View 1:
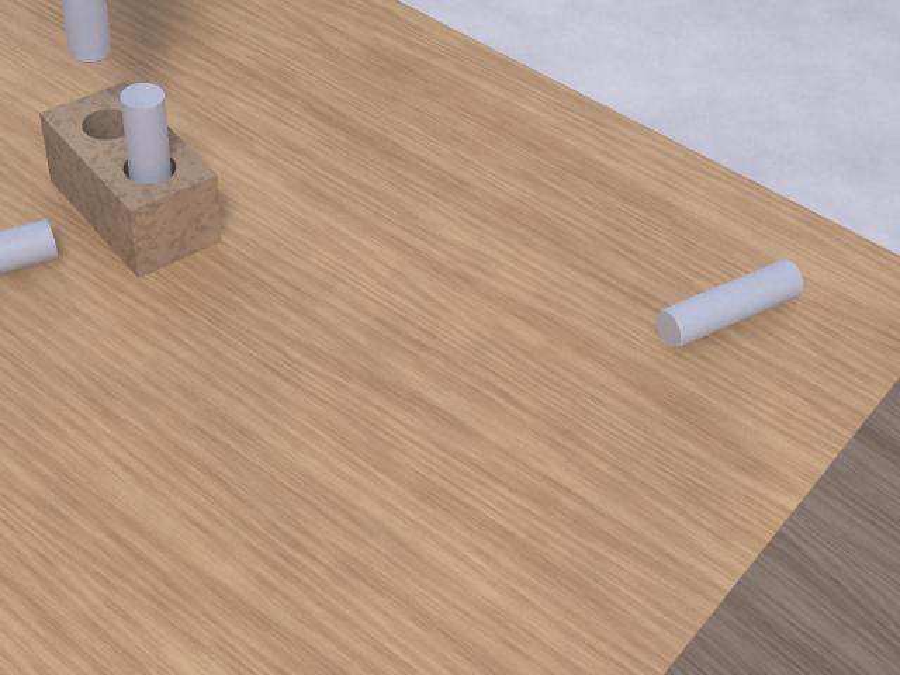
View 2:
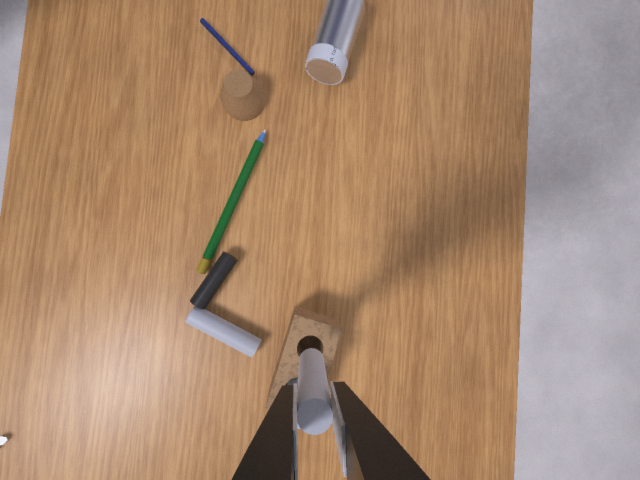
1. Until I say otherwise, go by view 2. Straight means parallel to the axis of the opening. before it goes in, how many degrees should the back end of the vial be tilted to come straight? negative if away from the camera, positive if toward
+2.0°
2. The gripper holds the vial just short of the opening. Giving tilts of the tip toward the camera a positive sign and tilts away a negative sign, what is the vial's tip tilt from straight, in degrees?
+2.0°
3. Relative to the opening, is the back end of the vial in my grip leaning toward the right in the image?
No
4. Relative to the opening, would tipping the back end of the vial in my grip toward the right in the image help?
Yes
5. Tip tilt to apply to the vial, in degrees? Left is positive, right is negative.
+1.9°
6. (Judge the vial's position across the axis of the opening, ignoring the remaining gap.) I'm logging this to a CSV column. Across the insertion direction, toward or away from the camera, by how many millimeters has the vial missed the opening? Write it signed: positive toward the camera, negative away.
4
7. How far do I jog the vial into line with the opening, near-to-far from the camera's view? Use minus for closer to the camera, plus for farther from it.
+4 mm
